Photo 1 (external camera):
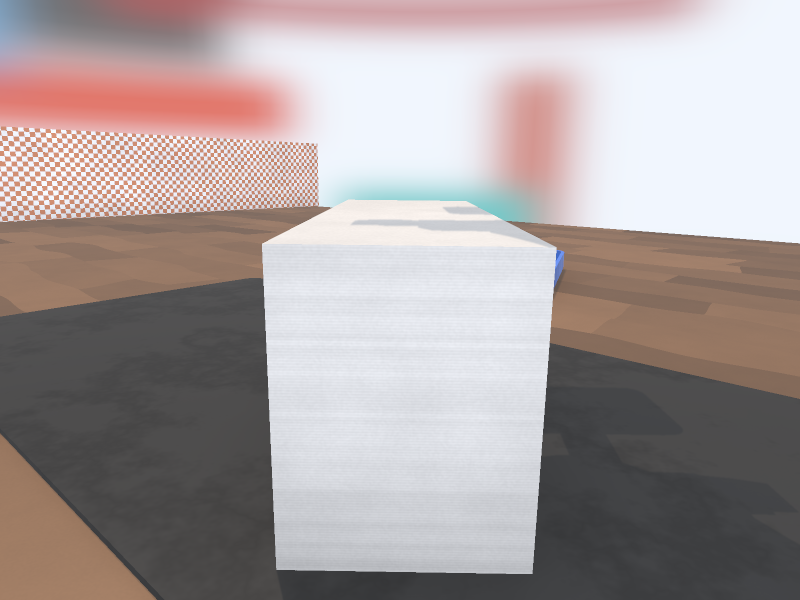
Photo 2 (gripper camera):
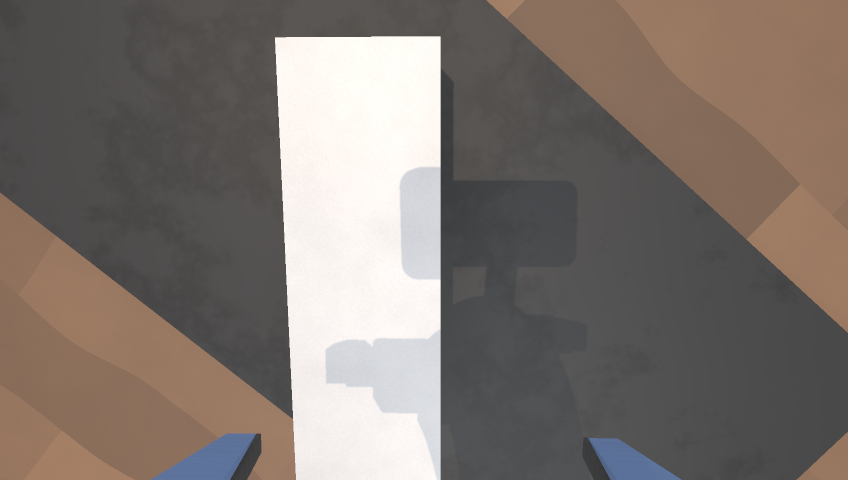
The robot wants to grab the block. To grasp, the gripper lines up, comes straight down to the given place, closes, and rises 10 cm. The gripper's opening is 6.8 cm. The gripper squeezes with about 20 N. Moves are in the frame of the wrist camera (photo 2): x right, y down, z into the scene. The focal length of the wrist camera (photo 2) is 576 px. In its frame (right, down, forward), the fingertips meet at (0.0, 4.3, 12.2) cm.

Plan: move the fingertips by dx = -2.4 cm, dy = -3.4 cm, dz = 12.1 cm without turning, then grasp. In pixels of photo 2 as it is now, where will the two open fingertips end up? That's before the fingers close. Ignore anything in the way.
(286, 261) and (447, 263)

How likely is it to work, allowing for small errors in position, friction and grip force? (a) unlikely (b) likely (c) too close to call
b

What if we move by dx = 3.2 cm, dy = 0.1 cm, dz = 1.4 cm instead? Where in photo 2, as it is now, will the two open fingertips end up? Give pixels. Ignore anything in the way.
(412, 426) and (699, 430)

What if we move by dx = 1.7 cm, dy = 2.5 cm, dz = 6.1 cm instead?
(369, 452) and (582, 455)

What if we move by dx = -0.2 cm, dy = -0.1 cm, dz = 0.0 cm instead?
(250, 437) and (571, 441)

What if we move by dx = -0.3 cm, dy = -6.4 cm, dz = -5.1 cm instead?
(117, 65) and (670, 72)

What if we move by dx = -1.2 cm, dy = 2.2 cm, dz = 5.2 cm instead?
(271, 453) and (496, 456)

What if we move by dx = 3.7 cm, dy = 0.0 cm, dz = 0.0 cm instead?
(436, 442) and (757, 446)

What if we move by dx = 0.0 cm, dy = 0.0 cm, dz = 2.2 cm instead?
(286, 412) and (558, 416)
